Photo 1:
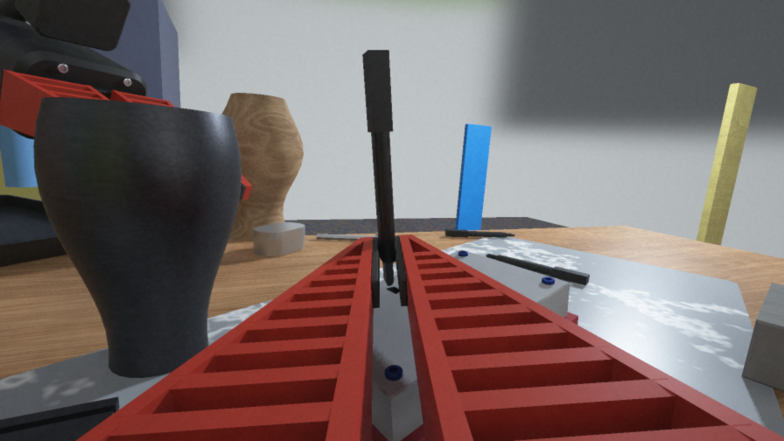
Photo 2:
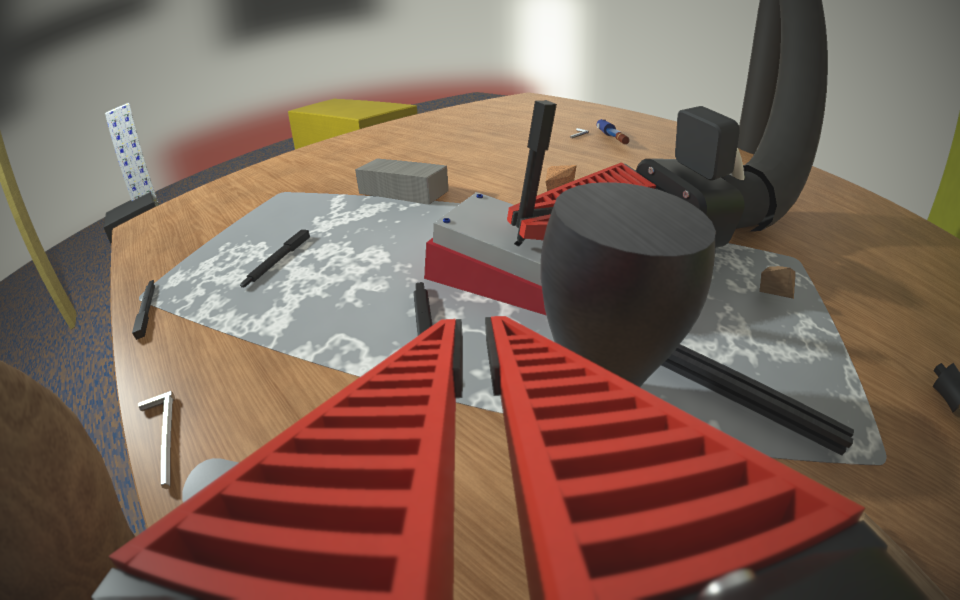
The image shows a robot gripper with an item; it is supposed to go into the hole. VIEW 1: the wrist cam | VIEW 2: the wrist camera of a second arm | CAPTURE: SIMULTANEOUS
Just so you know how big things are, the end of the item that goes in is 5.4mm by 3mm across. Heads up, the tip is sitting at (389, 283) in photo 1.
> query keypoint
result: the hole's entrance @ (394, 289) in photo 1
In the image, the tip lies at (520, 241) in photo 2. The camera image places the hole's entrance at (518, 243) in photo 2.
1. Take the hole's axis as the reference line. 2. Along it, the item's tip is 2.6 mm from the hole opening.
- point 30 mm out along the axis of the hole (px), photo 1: (389, 212)
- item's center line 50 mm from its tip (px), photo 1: (381, 146)
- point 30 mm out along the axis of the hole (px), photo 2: (526, 196)
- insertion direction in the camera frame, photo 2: [-0.10, 0.75, 0.66]
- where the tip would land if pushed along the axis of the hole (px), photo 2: (519, 245)
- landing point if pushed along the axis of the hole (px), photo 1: (389, 290)
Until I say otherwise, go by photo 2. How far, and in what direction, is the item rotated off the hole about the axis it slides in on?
23.4 degrees clockwise
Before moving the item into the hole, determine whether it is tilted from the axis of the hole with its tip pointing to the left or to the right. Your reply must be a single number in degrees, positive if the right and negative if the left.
0.0
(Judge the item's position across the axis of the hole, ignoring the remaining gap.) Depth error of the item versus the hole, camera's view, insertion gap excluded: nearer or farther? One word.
nearer
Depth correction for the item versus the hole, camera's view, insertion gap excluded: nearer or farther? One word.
farther
